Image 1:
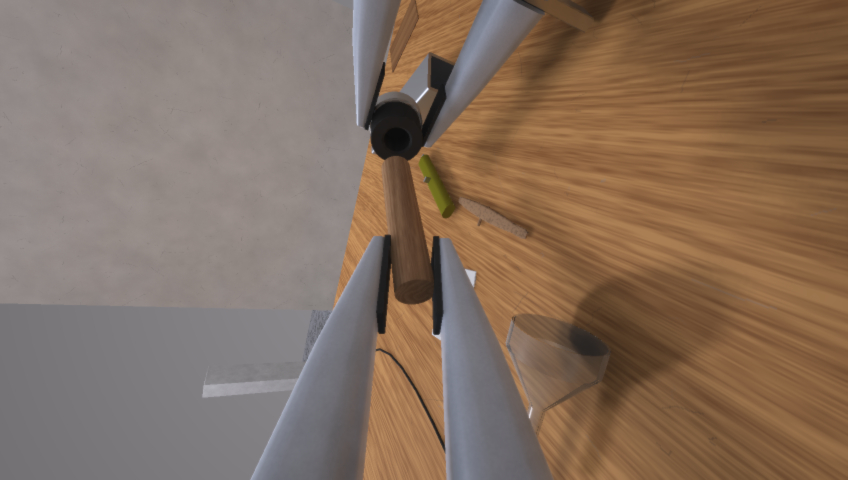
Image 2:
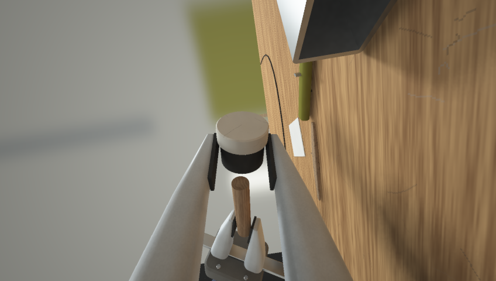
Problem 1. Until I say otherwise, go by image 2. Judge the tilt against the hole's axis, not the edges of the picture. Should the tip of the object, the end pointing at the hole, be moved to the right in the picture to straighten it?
Yes
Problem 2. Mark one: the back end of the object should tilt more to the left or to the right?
left
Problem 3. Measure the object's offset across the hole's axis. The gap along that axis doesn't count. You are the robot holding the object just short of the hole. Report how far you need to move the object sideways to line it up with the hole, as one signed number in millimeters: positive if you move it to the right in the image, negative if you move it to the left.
+1.6 mm
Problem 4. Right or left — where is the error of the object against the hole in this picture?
Left
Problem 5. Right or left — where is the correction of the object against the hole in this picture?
Right
